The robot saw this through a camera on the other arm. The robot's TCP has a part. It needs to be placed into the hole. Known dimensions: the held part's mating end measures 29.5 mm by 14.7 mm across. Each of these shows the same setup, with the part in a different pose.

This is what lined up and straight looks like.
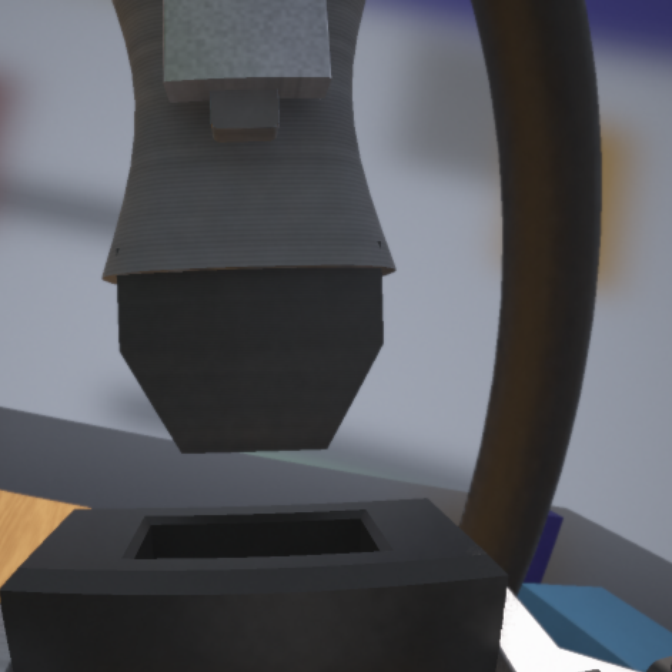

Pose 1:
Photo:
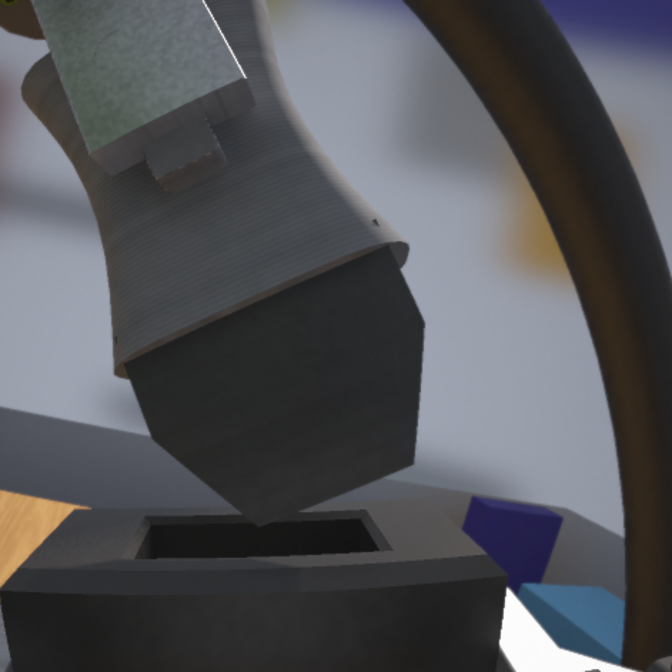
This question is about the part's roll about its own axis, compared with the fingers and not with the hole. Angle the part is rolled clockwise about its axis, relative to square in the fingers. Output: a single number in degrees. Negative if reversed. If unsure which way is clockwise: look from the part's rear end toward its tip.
0
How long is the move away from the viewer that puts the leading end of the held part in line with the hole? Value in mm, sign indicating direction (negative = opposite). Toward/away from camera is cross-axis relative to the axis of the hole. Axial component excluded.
+10.1
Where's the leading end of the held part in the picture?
(337, 492)
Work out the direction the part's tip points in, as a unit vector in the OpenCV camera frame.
[0.38, 0.92, -0.10]

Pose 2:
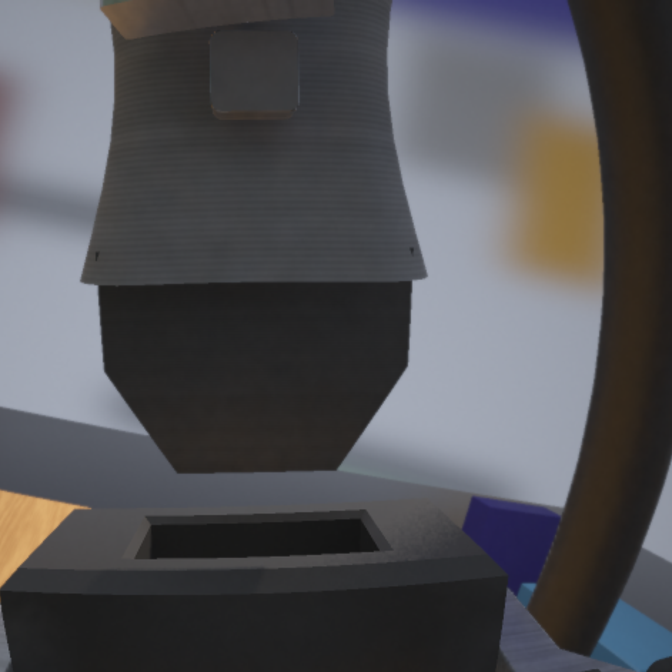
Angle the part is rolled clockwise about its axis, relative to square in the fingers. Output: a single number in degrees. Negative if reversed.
-11
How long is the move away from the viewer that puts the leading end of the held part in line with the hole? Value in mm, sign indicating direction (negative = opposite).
+6.5
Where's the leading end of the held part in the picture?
(256, 456)
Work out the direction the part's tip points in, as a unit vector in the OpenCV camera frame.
[0.02, 0.94, 0.33]

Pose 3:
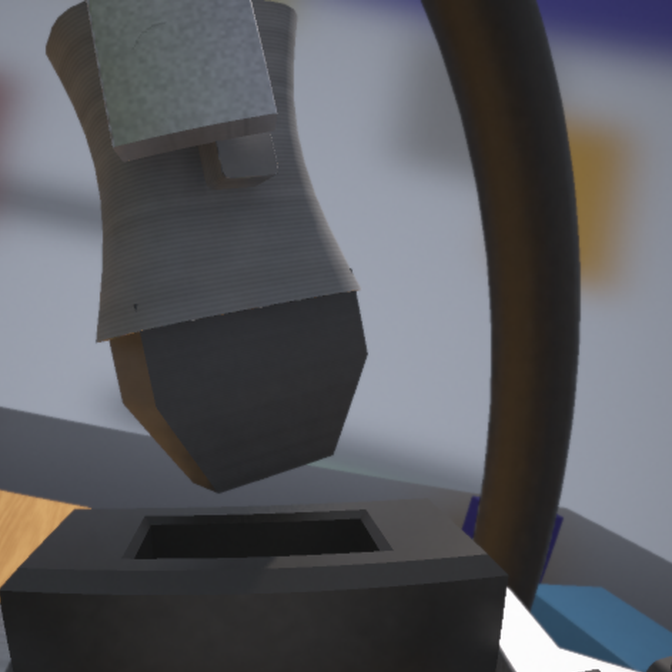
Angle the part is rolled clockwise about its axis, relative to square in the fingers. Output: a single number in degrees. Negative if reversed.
-27
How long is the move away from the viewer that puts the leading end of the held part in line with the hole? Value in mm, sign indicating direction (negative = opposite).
-4.7
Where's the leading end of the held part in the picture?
(263, 469)
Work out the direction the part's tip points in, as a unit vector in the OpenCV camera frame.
[0.20, 0.97, 0.14]

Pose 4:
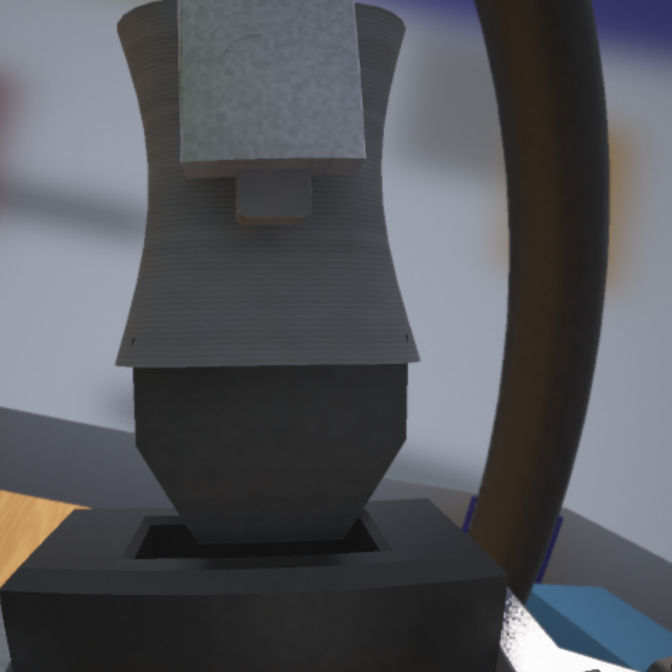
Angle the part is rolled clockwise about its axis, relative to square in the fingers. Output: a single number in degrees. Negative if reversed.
-2
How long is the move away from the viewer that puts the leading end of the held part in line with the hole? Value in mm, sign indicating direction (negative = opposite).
+2.6
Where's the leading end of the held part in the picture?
(268, 530)
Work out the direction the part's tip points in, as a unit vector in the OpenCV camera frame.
[0.02, 0.99, 0.14]

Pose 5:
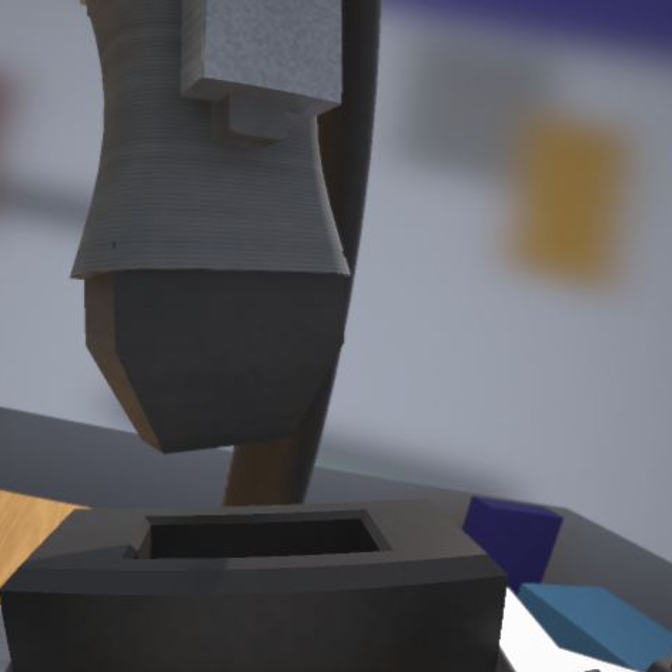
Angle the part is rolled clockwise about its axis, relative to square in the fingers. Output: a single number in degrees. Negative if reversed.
0
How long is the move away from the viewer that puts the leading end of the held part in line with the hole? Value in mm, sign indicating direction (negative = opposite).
-2.5
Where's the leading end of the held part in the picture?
(215, 439)
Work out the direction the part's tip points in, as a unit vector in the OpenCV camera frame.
[0.01, 0.99, 0.17]

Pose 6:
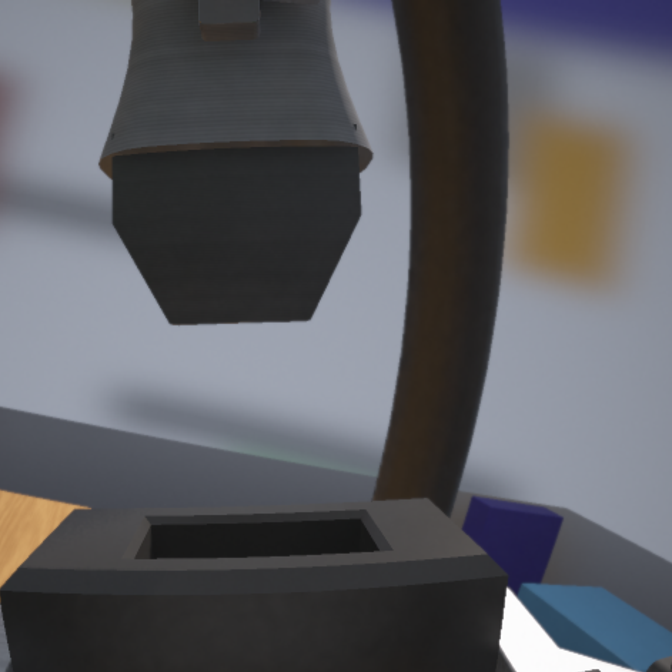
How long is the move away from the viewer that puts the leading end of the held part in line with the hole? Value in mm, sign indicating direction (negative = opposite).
-3.8
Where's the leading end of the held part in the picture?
(240, 322)
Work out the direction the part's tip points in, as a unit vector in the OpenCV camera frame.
[0.03, 0.99, 0.13]

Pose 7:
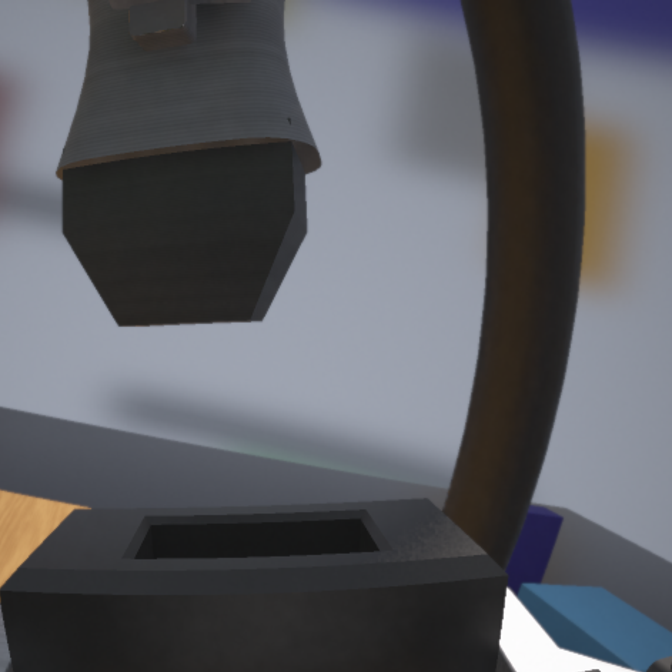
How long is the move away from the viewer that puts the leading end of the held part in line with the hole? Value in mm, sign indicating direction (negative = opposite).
-5.2
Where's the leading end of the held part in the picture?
(191, 323)
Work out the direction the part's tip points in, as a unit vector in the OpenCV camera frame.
[0.03, 0.99, 0.13]
